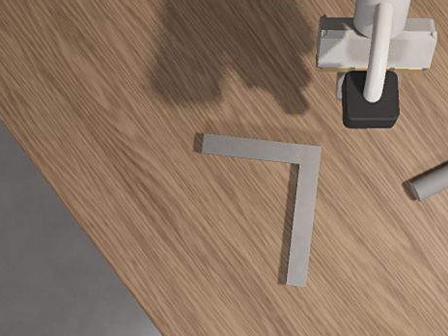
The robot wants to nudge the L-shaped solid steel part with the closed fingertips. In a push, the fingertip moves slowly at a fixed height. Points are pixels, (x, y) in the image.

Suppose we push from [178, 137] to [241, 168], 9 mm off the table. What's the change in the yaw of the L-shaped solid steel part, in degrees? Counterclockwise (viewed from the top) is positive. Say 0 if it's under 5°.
0

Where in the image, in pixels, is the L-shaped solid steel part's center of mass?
[282, 188]
